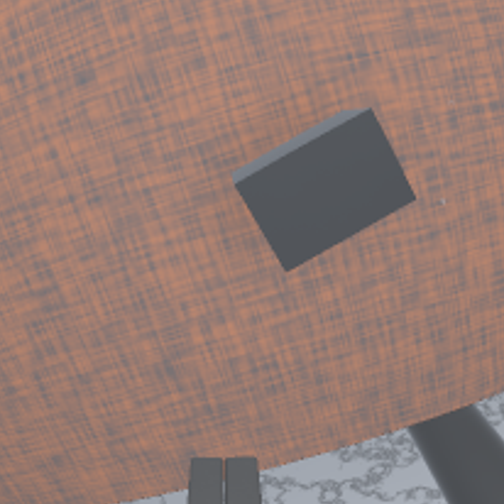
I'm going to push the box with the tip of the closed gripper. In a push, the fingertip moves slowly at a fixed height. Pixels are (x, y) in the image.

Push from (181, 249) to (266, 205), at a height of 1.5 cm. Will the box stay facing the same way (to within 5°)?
Yes

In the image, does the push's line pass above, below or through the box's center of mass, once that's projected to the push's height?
Through it

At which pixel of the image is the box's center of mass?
(317, 183)

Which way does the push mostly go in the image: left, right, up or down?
right
